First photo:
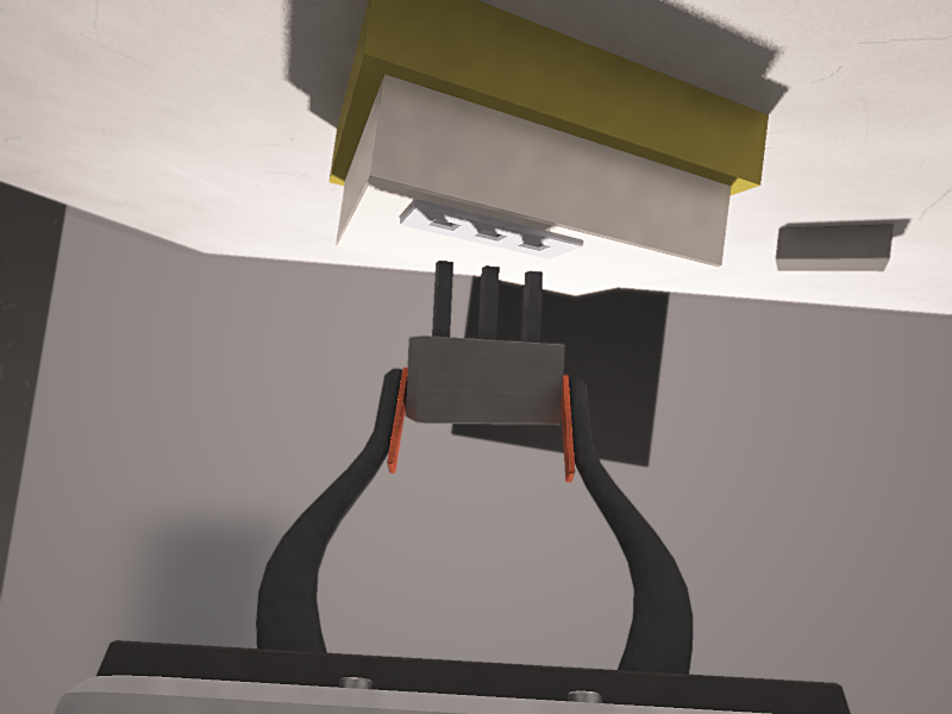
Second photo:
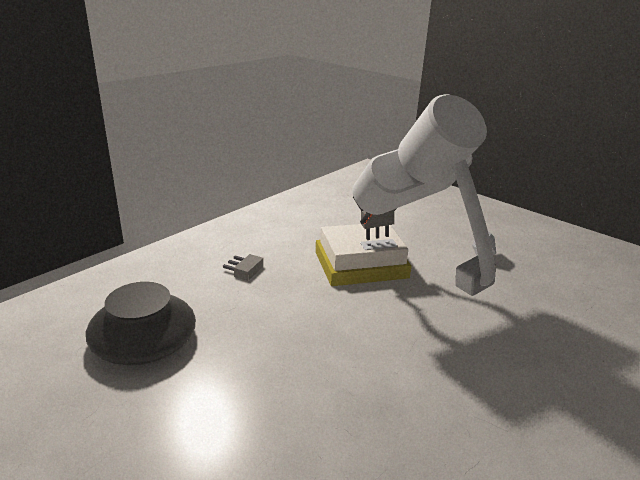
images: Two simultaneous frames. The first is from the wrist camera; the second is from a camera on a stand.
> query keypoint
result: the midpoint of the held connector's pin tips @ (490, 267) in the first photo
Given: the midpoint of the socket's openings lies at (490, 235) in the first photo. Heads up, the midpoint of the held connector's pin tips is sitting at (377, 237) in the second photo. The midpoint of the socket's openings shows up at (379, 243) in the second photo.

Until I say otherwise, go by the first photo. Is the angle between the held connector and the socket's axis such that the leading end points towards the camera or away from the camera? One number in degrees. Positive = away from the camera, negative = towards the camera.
-2
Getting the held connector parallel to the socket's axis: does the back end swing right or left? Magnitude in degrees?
Left, 5°
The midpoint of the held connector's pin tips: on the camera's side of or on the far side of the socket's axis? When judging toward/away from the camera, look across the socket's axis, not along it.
Far side
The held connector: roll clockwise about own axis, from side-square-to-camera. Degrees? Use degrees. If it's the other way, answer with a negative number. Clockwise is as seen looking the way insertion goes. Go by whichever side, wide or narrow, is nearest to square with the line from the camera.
20
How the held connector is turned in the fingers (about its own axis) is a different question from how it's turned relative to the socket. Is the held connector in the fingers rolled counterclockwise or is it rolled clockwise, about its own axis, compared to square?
Clockwise
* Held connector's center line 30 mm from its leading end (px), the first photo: (484, 386)
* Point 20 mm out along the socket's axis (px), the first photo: (479, 315)
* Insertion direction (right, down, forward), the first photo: [0.13, -0.99, 0.04]
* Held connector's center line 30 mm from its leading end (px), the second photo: (377, 215)
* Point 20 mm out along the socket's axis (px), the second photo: (380, 229)
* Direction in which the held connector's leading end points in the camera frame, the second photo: [0.05, 0.86, 0.50]
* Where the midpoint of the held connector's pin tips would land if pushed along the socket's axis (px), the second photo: (377, 243)
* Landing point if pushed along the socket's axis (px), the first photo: (494, 239)
